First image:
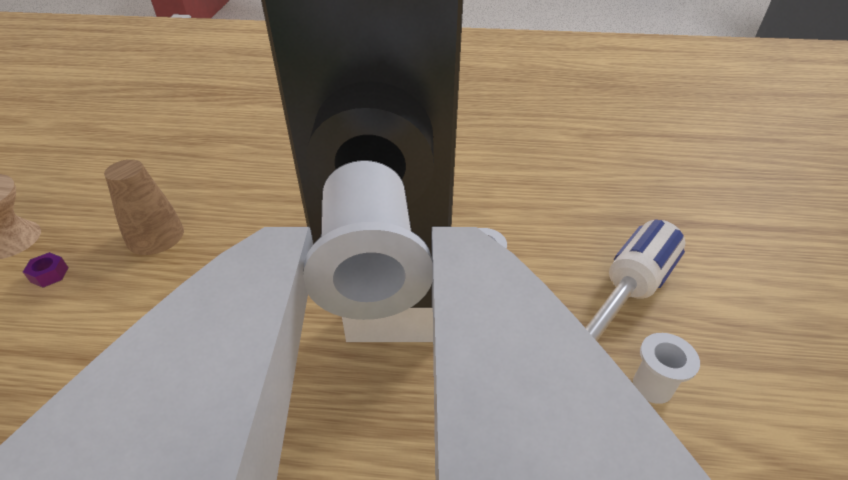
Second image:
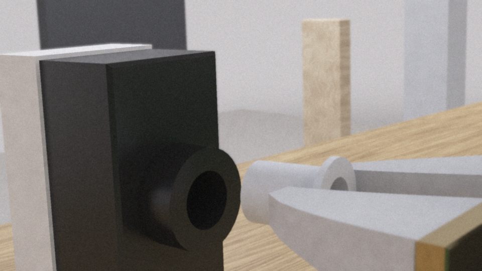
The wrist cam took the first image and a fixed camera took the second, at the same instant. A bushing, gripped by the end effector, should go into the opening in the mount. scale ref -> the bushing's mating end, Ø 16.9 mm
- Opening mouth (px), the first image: [370, 165]
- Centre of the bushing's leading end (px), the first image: [364, 195]
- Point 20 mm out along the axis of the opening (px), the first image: [363, 220]
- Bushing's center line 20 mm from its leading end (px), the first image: [368, 263]
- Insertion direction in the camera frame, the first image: [0.00, -0.69, 0.73]
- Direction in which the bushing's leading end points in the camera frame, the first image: [-0.12, -0.68, 0.72]
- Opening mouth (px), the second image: [207, 200]
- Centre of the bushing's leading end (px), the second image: [257, 191]
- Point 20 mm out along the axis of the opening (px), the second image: [262, 211]
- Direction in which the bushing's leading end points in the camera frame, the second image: [-0.84, -0.07, 0.54]
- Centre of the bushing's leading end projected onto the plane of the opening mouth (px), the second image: [207, 182]
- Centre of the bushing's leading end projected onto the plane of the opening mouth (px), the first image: [370, 146]

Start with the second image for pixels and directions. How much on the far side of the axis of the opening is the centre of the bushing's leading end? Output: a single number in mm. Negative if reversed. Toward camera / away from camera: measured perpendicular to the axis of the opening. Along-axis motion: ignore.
-1.4

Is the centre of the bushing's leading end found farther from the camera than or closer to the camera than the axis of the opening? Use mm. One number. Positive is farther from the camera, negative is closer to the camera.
-1.4

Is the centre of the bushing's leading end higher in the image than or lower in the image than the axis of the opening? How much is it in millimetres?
Higher, 5.0 mm

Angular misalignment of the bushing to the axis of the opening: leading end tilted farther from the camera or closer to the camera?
Closer

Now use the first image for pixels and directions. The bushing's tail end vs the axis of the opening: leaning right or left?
Right

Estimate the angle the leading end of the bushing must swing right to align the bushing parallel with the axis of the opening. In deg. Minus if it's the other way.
7
